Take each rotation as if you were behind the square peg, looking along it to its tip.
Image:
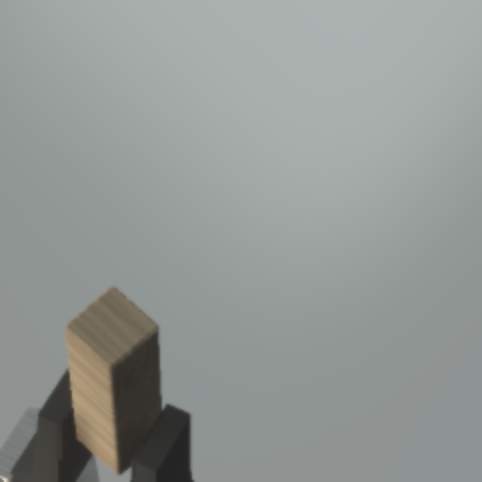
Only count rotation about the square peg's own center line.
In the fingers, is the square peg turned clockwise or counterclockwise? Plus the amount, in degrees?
Counterclockwise, 18 deg
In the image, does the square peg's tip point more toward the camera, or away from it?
Toward
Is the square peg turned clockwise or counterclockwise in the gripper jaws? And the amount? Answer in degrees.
Counterclockwise, 18 deg
